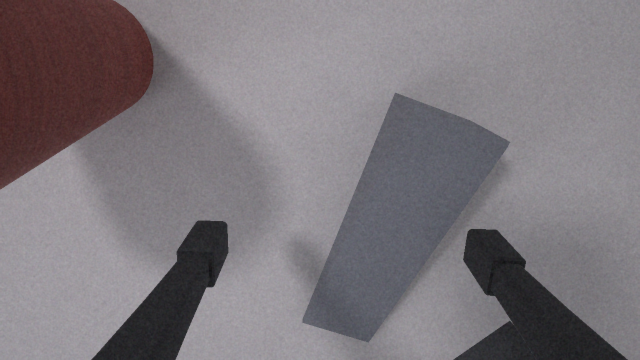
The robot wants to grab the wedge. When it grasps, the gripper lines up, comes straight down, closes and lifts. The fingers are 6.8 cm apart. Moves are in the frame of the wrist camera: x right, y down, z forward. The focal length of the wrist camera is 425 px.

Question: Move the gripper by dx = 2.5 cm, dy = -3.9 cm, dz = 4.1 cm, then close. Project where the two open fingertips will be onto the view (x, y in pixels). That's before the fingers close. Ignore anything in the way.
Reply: (317, 120) and (493, 126)

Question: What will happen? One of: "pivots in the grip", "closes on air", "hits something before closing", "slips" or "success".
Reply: success

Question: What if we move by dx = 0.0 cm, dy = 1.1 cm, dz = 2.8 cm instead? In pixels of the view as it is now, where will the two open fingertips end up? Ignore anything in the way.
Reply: (245, 259) and (437, 265)
